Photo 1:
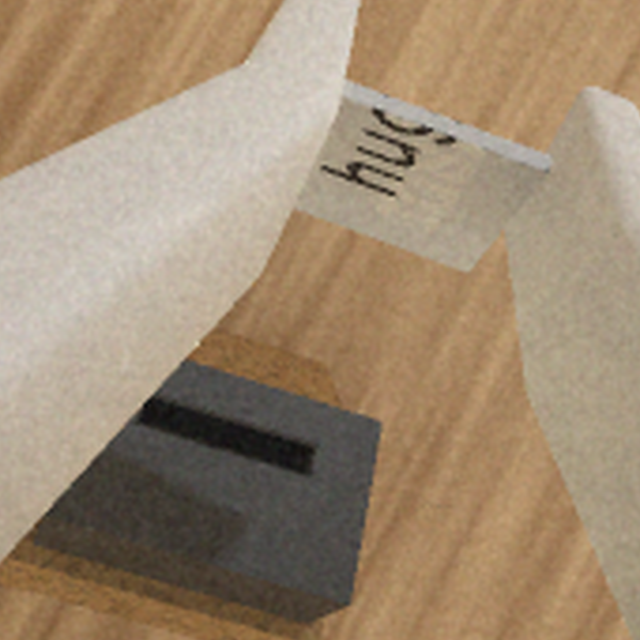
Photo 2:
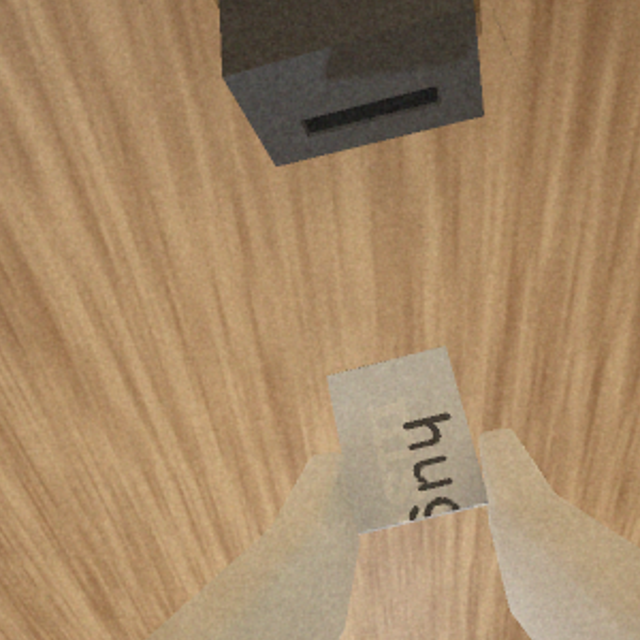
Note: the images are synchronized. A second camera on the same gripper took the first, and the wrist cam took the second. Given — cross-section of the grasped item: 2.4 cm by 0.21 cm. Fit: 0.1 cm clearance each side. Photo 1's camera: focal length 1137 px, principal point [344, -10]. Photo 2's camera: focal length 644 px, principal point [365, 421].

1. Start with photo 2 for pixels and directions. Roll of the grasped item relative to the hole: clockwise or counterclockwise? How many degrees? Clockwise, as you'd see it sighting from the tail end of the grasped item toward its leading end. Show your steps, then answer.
Across its leading end, its midline runs from [327, 377] to [445, 347]
Matched to the hole, that would run from [328, 379] to [445, 344]
So it's rolled about 5° clockwise
Answer: clockwise, 5 degrees

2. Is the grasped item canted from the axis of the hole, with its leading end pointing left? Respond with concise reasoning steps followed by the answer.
Leading end at [386, 362]
30 mm back along its center line: [420, 508]
If it were straight, that would be at [402, 514]
The difference has a component of 18.4 px right
At about 5.5 px/mm, that's 18.4 / 5.5 = 3.3 mm
Its tail end leans asin(3.3 / 30) = 6° that way, so its leading end points left
Answer: yes

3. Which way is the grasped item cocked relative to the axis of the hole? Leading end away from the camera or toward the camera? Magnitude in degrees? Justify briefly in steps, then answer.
If it were straight, the grasped item would be seen about 70° from end-on
It's seen about 63° from end-on
Its tail end leans 70 - 63 = 7° toward the camera, so its leading end points away from the camera
Answer: away, 7 degrees

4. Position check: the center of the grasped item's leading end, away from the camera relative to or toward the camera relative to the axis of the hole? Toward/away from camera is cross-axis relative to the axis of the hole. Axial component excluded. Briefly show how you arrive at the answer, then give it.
Photo 2: leading end at [386, 362], hole at [371, 112]
Photo 1: leading end at [378, 231], hole at [227, 434]
Let g be the gap along the axis, d the offset away from photo 2's camera, and s the offset to the right in photo 2
s ≈ -2.5 mm
In photo 2 it looks 44.4 mm out along the axis: 0.76 g + 0.65 d + 0.01 s = 44.4
In photo 1 it looks 29.1 mm out along the axis: 0.32 g + 0.9 d - 0.3 s = 29.1
Solving: g = 45.3 mm, d = 15.4 mm
Answer: away

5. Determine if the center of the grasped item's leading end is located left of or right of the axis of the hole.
left
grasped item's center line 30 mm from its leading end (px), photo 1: [433, 131]
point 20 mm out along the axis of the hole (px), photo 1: [261, 396]
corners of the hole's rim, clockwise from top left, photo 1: [147, 394], [313, 446], [308, 473], [138, 421]
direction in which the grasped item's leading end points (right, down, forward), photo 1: [-0.16, 0.52, 0.84]
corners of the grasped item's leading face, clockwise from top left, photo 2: [326, 375], [445, 344], [445, 349], [328, 379]
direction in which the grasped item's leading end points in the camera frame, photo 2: [-0.19, -0.91, 0.37]
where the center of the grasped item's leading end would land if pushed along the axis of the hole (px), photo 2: [364, 166]
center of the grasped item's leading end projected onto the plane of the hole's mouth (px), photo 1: [283, 345]
